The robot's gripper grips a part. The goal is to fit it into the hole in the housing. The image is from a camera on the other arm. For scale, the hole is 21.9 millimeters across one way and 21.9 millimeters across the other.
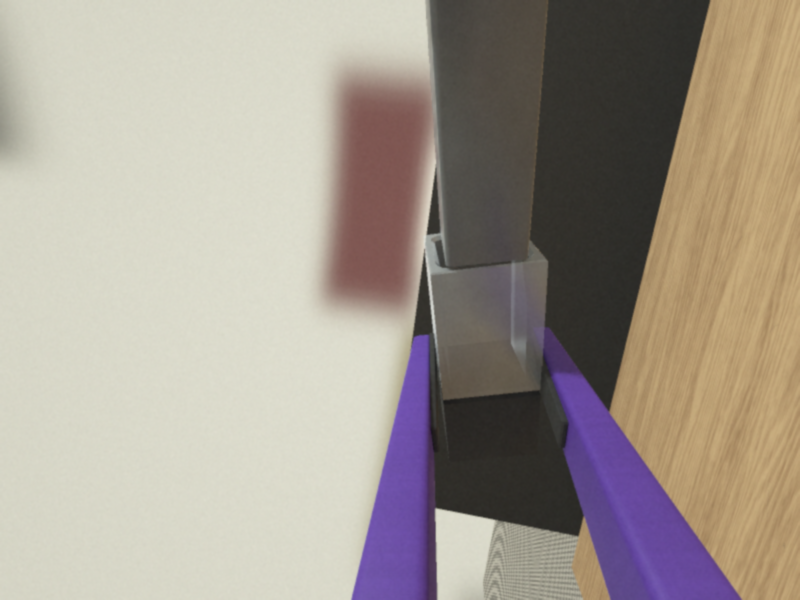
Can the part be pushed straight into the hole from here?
No. Tilt the part's tail end 6 degrees away from the camera, pivoting on its tip. Move the part 4.0 mm away from the camera. Then slide it straight in.

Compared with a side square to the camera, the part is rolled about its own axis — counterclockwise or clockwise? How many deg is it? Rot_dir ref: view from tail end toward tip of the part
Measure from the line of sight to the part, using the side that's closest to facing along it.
9 degrees counterclockwise

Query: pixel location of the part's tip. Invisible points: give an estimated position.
(481, 244)

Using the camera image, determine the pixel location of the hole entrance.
(478, 245)

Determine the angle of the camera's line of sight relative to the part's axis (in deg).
62

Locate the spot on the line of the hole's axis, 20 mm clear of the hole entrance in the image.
(475, 167)

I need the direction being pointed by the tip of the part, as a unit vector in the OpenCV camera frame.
[0.12, 0.81, 0.58]

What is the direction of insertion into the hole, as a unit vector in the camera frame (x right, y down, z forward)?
[0.13, 0.87, 0.48]

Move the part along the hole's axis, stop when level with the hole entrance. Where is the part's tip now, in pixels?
(481, 251)

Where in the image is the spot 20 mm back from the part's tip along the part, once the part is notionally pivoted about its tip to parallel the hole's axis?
(478, 161)

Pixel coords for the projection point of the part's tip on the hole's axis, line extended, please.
(477, 238)
